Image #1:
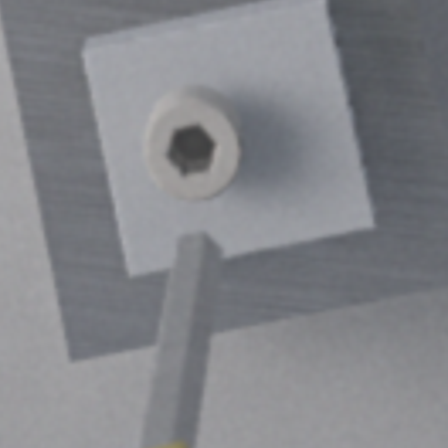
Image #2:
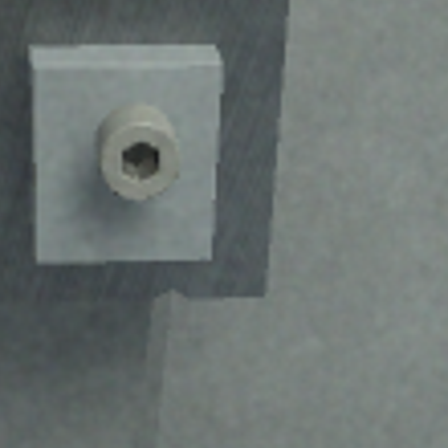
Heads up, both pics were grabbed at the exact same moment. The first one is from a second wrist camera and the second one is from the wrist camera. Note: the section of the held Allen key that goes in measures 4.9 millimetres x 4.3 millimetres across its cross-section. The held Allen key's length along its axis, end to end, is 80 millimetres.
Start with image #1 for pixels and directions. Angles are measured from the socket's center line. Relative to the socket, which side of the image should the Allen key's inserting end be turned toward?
Left
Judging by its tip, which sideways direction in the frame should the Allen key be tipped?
Left
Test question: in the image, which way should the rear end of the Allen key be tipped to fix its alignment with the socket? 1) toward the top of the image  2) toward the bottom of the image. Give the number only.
1
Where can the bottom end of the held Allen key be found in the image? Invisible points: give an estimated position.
[198, 253]
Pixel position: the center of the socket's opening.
[192, 150]
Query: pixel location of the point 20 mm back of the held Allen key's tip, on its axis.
[178, 371]
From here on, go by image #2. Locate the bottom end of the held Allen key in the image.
[171, 308]
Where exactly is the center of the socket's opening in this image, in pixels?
[140, 163]
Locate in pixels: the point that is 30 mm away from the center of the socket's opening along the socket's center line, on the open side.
[168, 266]
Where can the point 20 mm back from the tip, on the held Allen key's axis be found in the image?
[164, 384]
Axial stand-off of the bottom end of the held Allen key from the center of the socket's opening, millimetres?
36.4 mm
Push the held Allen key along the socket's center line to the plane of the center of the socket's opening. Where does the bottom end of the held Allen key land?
[137, 178]
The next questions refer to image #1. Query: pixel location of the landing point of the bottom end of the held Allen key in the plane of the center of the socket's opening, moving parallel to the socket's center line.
[212, 150]
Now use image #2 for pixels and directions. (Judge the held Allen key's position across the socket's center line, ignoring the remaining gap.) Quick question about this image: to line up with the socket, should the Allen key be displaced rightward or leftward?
It should be displaced rightward.
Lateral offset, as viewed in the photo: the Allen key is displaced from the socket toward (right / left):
Left
